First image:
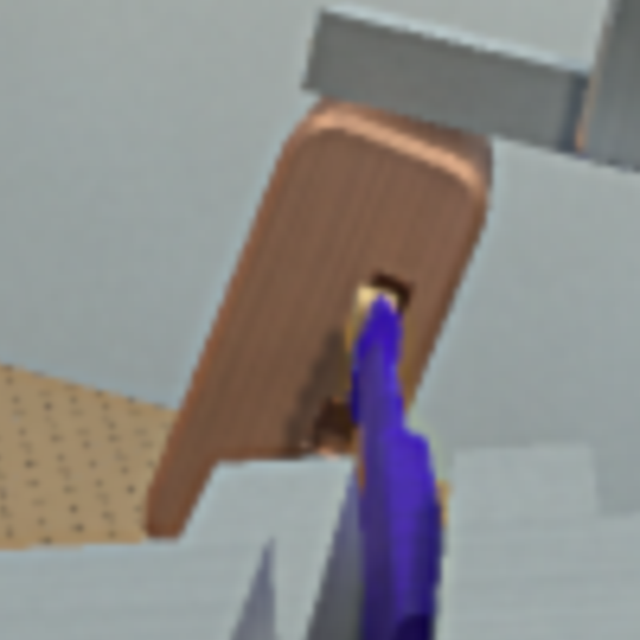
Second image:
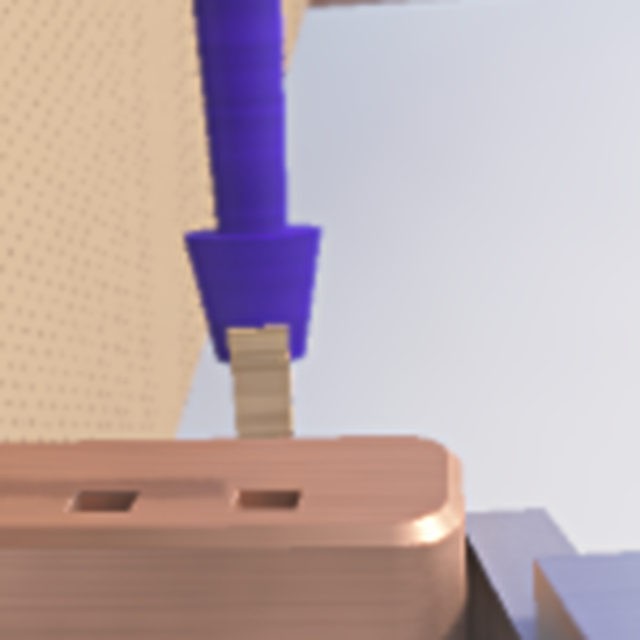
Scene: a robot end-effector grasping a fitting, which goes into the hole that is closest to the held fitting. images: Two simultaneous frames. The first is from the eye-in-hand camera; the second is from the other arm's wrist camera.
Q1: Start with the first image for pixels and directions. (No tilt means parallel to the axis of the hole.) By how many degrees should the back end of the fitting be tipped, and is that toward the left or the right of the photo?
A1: 7°, toward the left.

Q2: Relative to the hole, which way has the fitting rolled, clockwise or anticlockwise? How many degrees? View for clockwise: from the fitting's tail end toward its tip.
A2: Can't tell exactly from this view: probably between 9° clockwise and 24° anticlockwise. I'd look again from closer, or from another side.

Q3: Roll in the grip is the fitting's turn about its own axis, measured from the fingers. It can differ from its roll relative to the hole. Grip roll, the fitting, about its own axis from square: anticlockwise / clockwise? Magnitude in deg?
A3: Unclear from this view: somewhere between 29° clockwise and 3° anticlockwise. A closer look or another angle would help.
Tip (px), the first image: (369, 312)
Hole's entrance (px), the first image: (385, 303)
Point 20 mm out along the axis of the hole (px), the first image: (365, 366)
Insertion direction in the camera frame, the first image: [-0.05, -0.16, 0.99]
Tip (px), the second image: (265, 429)
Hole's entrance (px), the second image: (266, 499)
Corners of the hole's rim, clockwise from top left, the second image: (238, 489), (300, 488), (294, 509), (230, 509)
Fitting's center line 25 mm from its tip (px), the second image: (243, 103)
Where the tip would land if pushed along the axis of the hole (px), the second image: (270, 492)
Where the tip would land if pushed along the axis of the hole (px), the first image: (374, 297)
